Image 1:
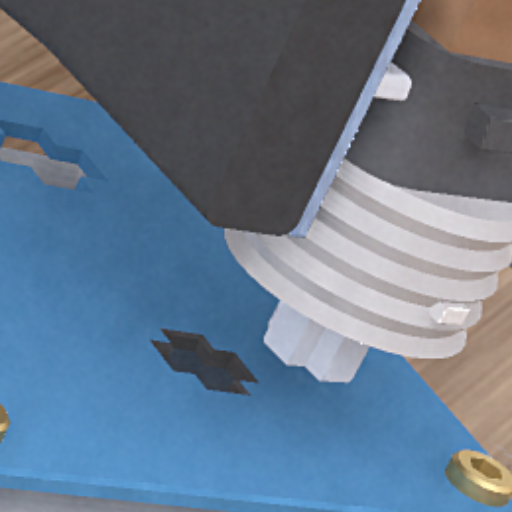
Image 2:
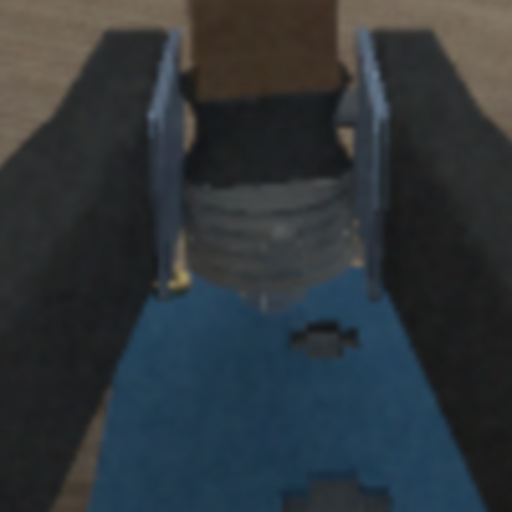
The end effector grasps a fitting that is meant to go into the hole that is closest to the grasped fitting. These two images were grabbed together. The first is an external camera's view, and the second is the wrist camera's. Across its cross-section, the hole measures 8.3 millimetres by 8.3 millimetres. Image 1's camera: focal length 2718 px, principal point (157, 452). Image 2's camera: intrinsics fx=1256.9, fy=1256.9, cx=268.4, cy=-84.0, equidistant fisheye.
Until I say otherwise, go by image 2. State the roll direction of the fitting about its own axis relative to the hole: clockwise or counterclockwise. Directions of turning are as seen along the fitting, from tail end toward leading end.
counterclockwise
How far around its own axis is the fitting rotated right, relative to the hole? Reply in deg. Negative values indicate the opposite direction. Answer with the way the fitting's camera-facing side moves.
+8
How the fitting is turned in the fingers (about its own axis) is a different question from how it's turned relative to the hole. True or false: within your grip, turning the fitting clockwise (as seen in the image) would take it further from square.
False
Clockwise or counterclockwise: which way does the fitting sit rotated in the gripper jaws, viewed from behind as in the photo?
Counterclockwise
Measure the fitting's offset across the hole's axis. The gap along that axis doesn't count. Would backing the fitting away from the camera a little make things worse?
Yes
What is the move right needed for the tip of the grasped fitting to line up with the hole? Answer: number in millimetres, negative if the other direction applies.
+6.4
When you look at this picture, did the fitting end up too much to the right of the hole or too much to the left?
left
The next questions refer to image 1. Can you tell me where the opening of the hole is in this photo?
(204, 361)
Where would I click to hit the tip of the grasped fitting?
(307, 355)
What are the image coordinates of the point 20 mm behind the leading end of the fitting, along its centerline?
(417, 149)
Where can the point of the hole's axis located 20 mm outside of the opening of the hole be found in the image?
(309, 156)
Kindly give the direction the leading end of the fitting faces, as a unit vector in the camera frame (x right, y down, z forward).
[-0.41, 0.81, 0.42]
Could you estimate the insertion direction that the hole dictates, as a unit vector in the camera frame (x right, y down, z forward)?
[-0.41, 0.80, 0.43]
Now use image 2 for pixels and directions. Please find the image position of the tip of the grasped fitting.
(272, 298)
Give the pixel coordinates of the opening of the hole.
(323, 339)
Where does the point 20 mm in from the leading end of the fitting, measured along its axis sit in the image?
(266, 159)
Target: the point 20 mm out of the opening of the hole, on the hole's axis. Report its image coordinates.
(321, 201)
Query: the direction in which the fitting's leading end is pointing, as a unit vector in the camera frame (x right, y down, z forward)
[0.04, 0.97, 0.23]
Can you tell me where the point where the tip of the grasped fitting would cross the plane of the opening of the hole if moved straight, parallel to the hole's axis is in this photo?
(273, 325)
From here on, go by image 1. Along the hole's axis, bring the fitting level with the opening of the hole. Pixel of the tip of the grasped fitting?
(286, 396)
